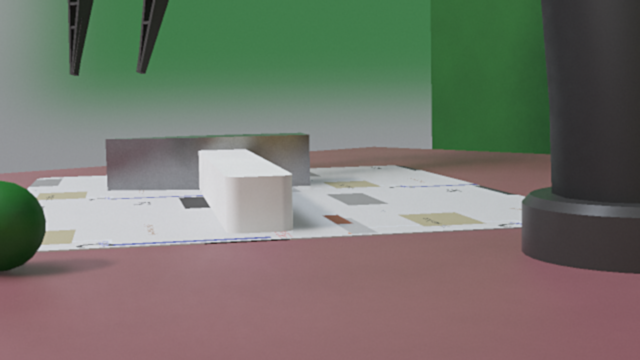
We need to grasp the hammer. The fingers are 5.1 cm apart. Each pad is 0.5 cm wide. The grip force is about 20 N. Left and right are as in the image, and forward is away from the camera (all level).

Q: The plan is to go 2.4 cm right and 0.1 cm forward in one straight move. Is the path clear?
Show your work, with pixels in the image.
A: Path of the gripper's tip: (106, 73) to (145, 73)
Height above the table: 7.1 cm to 7.1 cm
Nothing is in the way.
Answer: Yes.
